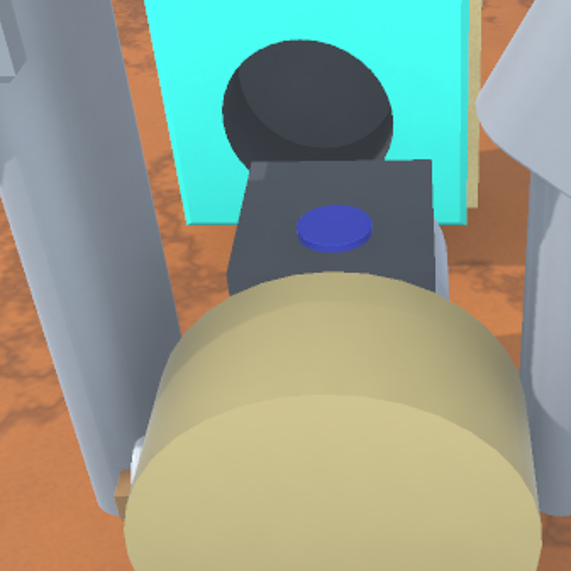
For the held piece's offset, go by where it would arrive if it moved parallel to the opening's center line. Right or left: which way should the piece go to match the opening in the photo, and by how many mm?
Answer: Left, 9 mm
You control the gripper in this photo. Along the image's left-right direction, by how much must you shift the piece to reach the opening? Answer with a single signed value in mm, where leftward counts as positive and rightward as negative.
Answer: +9 mm
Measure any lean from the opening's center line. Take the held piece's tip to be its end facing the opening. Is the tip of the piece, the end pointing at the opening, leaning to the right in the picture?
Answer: No
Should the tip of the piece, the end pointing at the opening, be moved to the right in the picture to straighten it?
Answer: Yes
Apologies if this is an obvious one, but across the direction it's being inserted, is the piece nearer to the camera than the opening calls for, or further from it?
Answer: further
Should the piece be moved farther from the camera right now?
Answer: No
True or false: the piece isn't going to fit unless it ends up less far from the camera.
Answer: True
